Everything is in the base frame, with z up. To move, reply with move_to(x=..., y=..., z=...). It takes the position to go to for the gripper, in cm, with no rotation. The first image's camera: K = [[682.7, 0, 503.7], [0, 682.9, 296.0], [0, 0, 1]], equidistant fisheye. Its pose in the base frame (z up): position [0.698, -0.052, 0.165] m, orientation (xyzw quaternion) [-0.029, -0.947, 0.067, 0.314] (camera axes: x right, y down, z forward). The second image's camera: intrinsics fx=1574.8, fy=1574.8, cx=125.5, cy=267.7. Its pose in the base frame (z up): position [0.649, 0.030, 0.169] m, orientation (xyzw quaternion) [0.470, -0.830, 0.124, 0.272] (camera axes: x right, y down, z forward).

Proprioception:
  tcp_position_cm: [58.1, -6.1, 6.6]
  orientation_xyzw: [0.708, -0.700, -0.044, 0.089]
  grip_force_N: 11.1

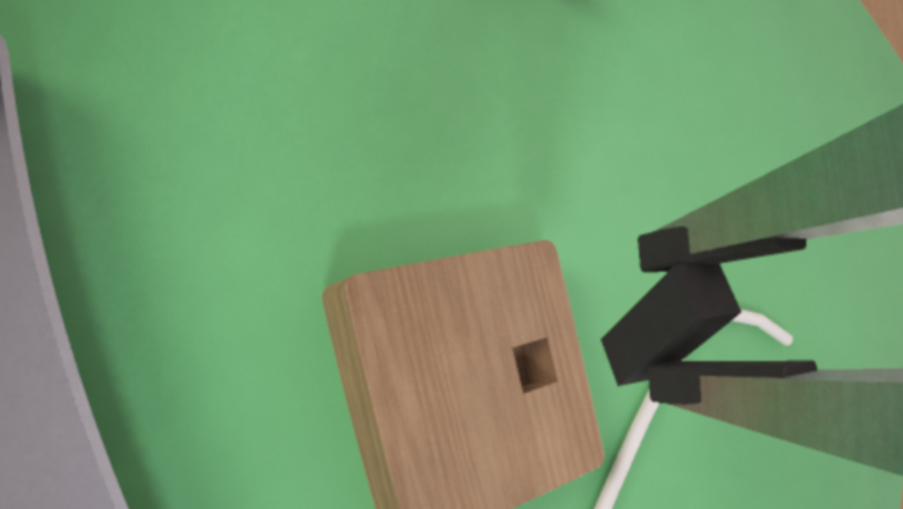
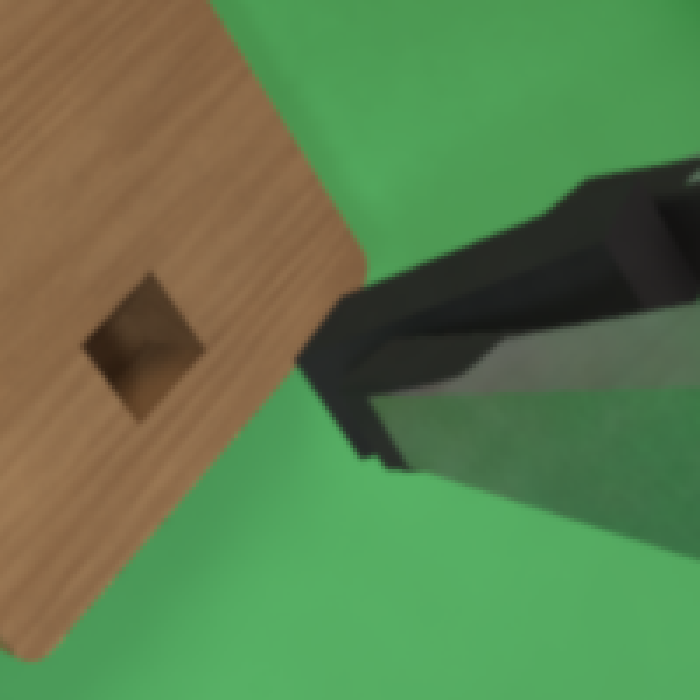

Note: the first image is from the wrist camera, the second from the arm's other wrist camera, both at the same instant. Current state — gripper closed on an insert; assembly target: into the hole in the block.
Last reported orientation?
[0.708, -0.700, -0.044, 0.089]

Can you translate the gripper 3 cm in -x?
move_to(x=55.1, y=-6.1, z=6.6)

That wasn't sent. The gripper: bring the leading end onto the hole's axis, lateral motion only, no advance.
move_to(x=58.0, y=-6.2, z=6.6)
